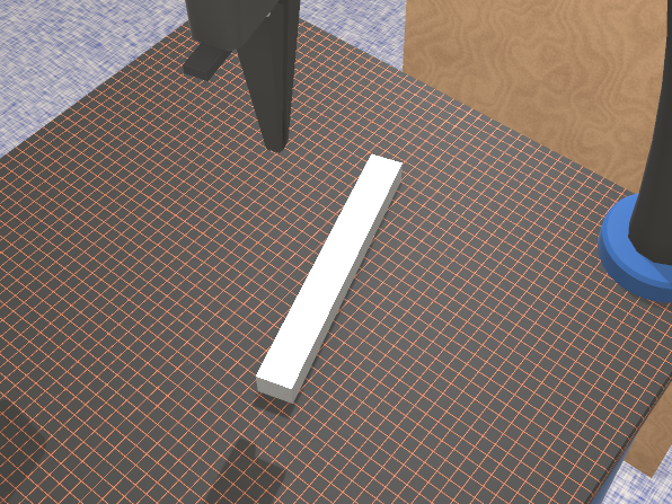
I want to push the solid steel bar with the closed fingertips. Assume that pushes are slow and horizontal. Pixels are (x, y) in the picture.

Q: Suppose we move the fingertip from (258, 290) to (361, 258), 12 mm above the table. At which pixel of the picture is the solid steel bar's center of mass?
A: (335, 269)

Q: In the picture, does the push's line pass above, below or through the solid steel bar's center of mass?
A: Through it

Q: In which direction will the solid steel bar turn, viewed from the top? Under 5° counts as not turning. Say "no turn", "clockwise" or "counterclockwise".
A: no turn
